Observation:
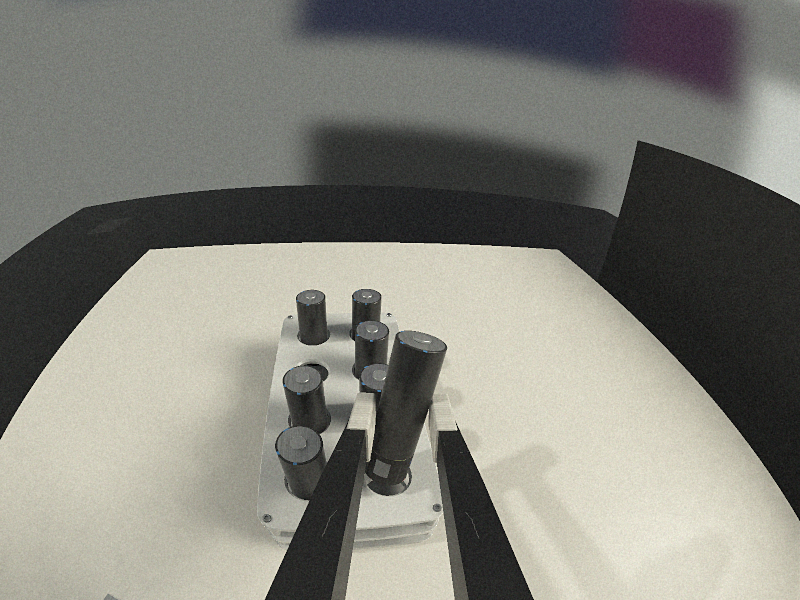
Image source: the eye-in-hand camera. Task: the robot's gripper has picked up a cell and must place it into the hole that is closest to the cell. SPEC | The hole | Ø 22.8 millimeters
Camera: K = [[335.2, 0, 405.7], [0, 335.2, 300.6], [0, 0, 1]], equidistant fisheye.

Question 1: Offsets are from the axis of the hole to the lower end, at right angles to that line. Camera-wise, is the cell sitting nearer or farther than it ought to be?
nearer

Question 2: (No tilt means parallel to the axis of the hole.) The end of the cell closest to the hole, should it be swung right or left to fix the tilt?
It should be swung right.

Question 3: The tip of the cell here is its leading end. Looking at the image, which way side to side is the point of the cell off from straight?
Left

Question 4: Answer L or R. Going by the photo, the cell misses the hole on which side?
L

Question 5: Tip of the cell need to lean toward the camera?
No

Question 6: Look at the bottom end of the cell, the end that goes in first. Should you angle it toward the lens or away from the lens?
away
